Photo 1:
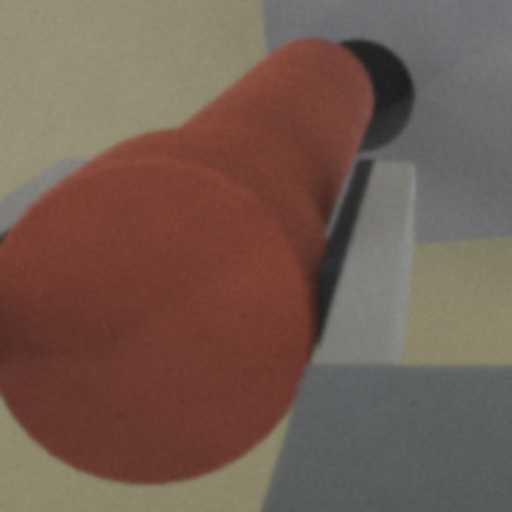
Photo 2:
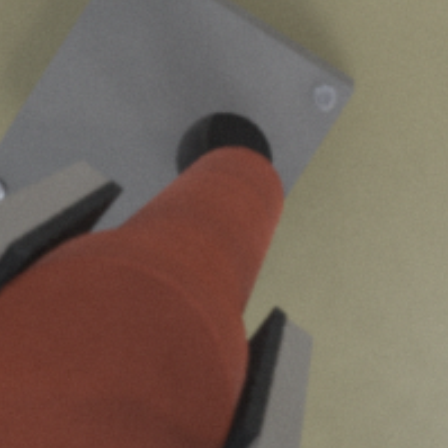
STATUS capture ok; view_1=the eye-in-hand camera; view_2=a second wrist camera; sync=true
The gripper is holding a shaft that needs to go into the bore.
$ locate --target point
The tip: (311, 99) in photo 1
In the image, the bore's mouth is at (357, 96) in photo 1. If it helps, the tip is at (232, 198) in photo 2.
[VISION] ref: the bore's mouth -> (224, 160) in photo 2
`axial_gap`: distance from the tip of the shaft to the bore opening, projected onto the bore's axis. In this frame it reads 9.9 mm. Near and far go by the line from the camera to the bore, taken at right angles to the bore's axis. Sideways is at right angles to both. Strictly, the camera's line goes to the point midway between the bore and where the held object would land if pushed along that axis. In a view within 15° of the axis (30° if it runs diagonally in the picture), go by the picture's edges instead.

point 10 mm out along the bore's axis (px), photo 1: (349, 111)
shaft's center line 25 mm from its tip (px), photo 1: (274, 149)
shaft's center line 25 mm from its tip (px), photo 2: (201, 241)
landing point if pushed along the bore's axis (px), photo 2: (241, 185)
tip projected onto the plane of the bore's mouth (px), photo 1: (321, 84)
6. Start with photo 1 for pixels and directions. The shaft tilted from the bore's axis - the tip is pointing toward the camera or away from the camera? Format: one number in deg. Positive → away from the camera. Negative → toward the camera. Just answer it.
0
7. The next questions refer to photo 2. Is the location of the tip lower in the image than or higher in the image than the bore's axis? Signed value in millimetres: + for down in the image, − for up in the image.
6
